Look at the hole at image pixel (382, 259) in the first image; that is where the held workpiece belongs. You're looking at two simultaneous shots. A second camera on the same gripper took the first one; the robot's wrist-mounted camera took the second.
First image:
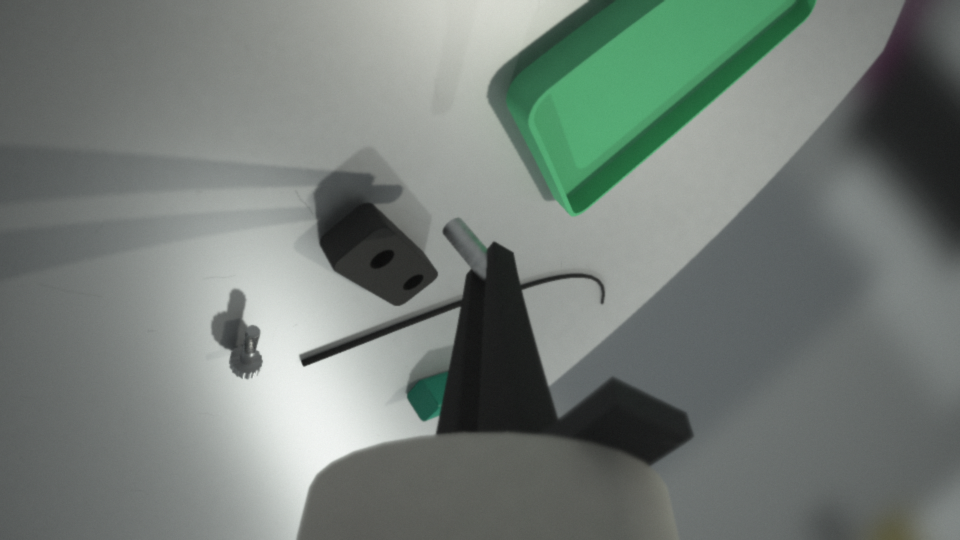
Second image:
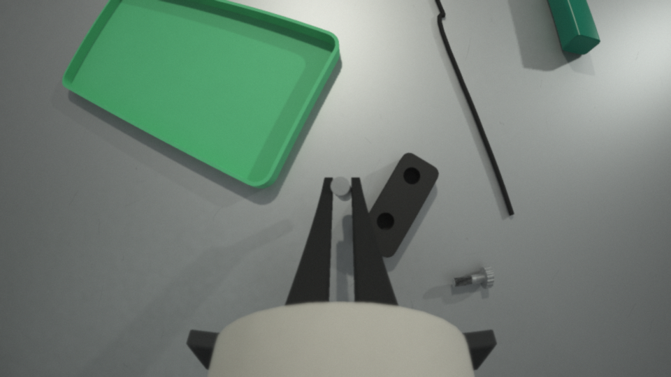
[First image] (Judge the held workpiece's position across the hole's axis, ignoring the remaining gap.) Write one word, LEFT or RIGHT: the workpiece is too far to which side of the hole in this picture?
RIGHT

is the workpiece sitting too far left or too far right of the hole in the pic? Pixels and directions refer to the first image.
too far right

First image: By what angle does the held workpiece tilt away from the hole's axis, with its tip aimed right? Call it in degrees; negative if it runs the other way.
-2

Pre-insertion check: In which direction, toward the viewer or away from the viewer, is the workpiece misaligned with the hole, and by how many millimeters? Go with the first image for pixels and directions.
Toward the viewer, 1.4 mm
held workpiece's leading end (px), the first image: [452, 226]
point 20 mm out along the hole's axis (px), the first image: [408, 300]
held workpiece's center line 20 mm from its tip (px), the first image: [484, 264]
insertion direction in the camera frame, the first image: [-0.56, -0.73, 0.39]
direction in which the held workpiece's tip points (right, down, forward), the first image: [-0.58, -0.70, 0.42]
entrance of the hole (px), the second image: [385, 221]
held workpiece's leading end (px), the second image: [344, 193]
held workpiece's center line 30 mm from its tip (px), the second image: [341, 187]
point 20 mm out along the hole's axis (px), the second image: [389, 220]
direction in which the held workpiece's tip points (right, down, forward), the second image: [0.09, 0.12, 0.99]
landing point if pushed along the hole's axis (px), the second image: [345, 194]
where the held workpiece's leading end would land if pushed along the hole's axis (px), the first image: [442, 214]
